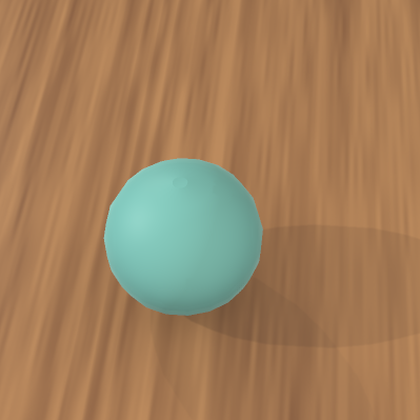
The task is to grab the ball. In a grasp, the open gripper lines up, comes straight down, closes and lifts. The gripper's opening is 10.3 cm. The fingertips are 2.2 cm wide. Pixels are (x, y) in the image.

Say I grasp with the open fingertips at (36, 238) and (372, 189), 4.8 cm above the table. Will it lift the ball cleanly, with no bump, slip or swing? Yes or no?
No
